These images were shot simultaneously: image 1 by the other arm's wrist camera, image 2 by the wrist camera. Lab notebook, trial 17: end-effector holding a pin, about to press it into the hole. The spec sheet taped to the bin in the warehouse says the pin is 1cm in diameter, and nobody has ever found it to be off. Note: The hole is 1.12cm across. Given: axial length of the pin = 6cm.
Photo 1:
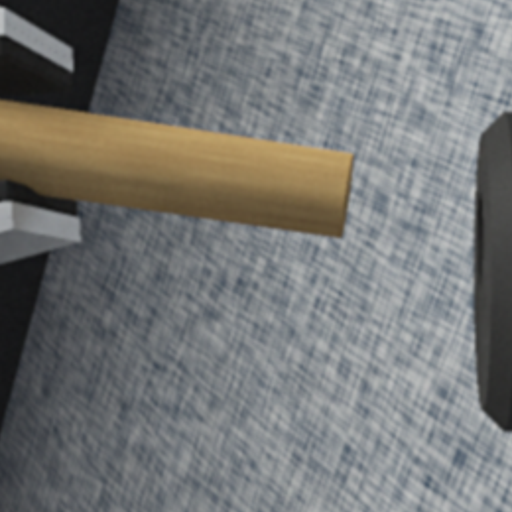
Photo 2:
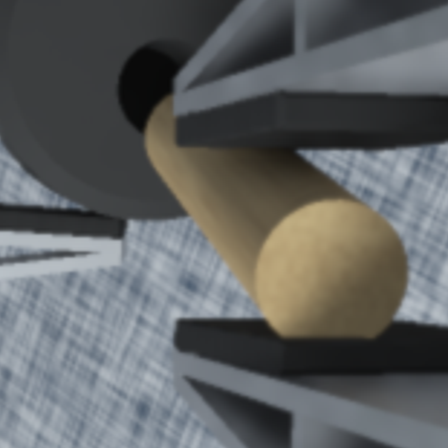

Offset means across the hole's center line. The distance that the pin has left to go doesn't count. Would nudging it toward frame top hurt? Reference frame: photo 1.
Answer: Yes
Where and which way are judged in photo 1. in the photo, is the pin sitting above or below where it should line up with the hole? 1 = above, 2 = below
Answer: 1
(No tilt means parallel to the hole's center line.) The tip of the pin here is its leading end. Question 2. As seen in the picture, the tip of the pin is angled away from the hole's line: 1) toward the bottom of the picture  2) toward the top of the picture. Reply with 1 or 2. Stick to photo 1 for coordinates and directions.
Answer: 1
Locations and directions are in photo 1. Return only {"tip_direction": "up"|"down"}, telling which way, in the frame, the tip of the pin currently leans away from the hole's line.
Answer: {"tip_direction": "down"}
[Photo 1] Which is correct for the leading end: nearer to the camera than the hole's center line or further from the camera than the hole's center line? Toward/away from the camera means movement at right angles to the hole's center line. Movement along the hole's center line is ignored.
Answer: Further
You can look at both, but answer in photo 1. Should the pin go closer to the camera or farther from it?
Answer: Closer
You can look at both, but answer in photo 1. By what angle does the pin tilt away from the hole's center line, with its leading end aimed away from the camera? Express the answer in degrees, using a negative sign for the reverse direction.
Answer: 0
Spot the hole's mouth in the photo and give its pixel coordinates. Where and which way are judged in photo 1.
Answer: (480, 240)
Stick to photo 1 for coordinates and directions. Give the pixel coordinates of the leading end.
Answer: (347, 196)
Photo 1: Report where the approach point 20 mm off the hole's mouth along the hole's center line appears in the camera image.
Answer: (306, 239)
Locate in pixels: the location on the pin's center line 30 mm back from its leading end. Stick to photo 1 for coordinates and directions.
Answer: (84, 157)
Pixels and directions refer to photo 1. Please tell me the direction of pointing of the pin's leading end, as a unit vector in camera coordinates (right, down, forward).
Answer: [0.99, 0.14, 0.08]
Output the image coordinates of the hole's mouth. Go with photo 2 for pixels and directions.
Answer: (168, 90)
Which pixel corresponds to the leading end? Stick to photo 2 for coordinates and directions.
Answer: (195, 137)
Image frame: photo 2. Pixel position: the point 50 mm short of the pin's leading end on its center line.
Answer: (298, 242)
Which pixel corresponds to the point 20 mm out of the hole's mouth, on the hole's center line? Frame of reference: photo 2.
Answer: (198, 84)
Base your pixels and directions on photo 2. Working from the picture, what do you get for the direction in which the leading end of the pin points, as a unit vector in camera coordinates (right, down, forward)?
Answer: [-0.11, -0.21, 0.97]
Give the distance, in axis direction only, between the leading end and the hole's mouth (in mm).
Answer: 15 mm
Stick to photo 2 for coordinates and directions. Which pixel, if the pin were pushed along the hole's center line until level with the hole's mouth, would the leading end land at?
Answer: (171, 137)
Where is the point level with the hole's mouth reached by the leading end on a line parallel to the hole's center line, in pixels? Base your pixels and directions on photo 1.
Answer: (479, 196)
